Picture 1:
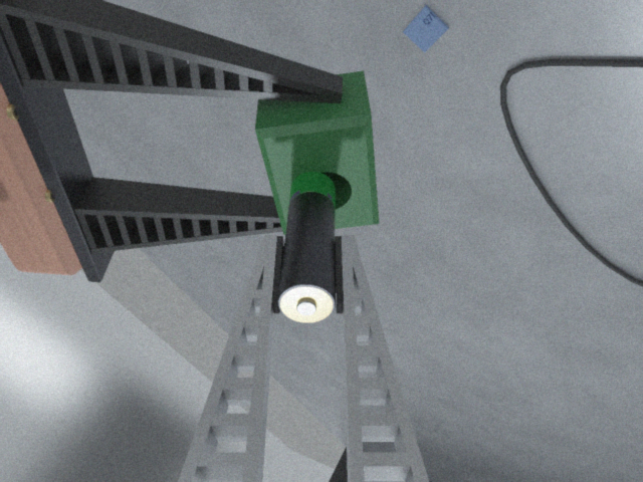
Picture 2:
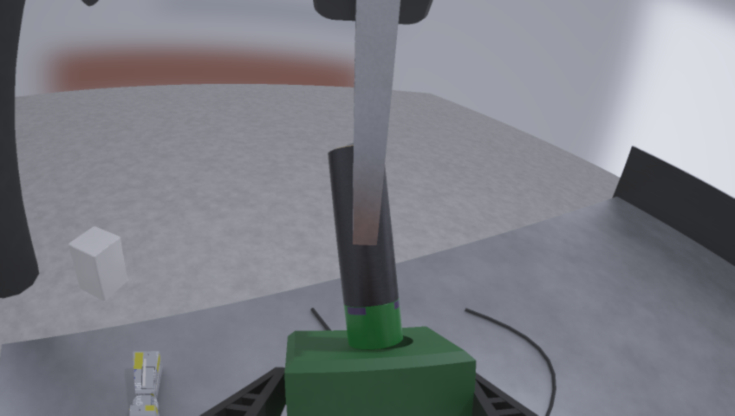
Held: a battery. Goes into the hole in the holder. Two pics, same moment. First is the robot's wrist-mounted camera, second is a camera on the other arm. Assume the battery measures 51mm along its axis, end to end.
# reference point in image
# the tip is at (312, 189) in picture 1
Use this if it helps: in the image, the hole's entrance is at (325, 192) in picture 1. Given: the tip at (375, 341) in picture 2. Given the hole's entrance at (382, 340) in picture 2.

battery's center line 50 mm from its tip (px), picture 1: (306, 305)
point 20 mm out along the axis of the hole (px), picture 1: (328, 236)
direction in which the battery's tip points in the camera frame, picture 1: [0.02, -0.65, 0.76]
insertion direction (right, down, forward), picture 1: [-0.03, -0.73, 0.69]
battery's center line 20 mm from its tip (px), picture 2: (367, 266)
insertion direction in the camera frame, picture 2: [0.00, 1.00, -0.09]
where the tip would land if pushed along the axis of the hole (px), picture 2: (375, 344)
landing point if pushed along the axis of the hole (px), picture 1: (312, 187)

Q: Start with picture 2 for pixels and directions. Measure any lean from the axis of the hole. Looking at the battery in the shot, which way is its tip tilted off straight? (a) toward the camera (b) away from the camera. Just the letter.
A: b

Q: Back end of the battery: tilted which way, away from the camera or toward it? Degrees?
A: Toward the camera, 3.1°

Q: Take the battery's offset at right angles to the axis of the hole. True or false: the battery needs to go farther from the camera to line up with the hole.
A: True

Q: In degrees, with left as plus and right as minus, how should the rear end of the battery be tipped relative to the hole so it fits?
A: -6.0°

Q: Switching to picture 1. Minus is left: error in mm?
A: -4.2 mm

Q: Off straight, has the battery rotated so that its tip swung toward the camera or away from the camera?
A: Away from the camera

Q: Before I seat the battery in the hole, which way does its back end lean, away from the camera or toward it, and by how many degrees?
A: Toward the camera, by 6.3 degrees.
